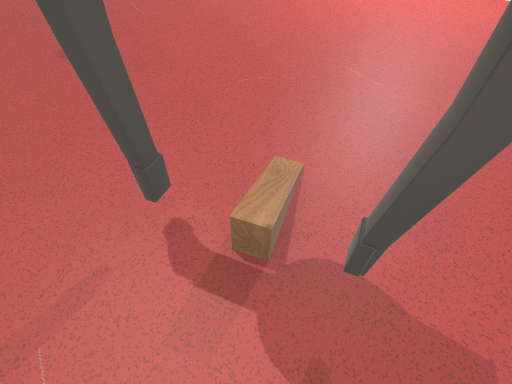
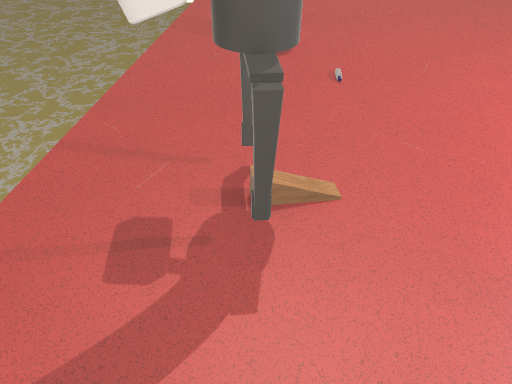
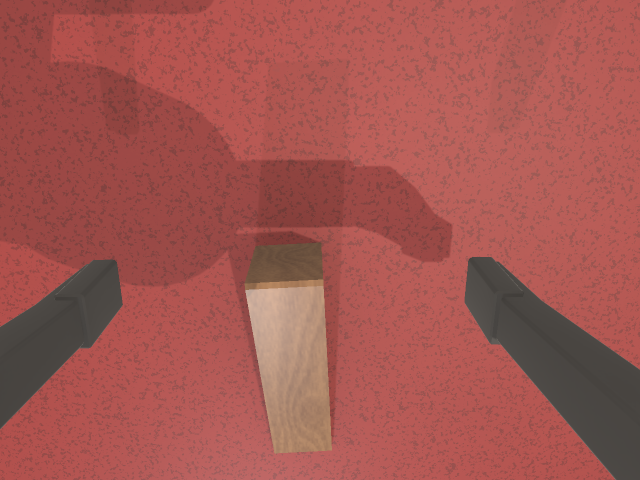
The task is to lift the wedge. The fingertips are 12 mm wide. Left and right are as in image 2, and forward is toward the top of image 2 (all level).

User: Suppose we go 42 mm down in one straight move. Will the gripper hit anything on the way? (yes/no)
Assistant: yes
